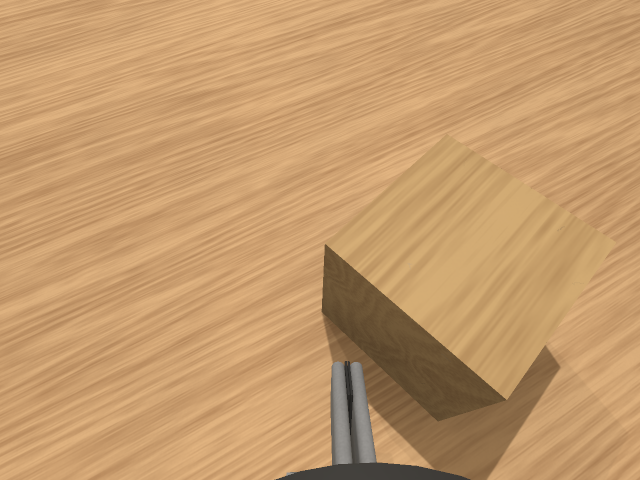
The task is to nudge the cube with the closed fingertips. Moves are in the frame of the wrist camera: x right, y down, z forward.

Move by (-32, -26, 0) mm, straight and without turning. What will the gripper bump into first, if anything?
Nothing

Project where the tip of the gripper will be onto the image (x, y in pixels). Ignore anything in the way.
(251, 307)

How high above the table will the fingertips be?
38 mm
